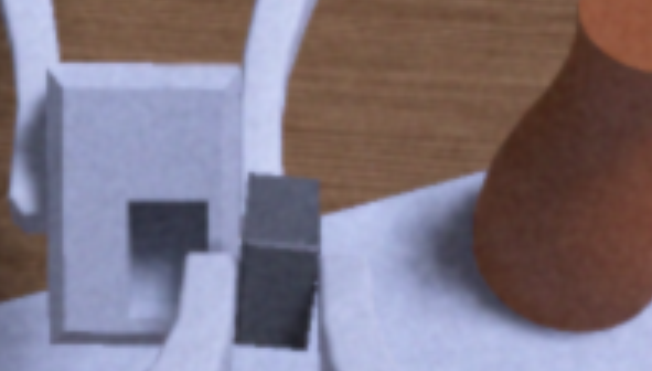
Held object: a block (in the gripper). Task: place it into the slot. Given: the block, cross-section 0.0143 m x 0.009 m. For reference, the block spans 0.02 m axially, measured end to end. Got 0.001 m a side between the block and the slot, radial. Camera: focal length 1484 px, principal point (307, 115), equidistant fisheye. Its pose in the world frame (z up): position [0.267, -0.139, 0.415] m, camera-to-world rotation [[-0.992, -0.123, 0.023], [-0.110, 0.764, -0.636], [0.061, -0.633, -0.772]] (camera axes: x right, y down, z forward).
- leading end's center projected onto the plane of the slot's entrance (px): (275, 214)
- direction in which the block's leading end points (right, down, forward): [-0.01, -0.37, 0.93]
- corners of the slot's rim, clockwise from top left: (127, 200), (208, 200), (208, 319), (127, 318)
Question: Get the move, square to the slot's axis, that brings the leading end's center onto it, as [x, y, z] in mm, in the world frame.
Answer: [13.6, 6.5, -4.5]
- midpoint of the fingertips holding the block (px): (277, 276)
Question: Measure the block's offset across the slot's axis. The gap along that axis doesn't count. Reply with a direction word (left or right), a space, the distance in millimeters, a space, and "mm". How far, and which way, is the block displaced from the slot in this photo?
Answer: right 14.5 mm
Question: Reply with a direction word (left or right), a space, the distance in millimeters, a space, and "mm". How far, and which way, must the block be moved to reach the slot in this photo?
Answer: left 14.5 mm
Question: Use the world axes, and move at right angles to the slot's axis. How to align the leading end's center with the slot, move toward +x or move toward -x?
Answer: +x
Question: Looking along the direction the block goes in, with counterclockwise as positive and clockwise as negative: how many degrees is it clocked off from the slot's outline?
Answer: -5.0°
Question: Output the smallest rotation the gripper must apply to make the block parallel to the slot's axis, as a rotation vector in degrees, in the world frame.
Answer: [17, 1, 2]
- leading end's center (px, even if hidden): (277, 224)
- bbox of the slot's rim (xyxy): [127, 200, 208, 319]
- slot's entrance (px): (167, 260)
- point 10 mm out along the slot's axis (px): (165, 274)
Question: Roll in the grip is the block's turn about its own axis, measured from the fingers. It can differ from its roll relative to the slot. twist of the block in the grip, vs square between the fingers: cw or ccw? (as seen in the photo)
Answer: cw
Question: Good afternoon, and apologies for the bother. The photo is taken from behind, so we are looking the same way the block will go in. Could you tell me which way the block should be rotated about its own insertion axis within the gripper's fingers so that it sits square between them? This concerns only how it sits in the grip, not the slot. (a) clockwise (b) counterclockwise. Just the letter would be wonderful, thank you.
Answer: b
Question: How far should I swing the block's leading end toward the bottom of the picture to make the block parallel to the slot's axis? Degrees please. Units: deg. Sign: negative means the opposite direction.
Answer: +16.5
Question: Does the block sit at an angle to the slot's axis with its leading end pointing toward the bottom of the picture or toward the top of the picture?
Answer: up
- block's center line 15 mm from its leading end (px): (276, 278)
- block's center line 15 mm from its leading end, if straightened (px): (282, 244)
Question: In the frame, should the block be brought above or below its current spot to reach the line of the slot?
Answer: Below
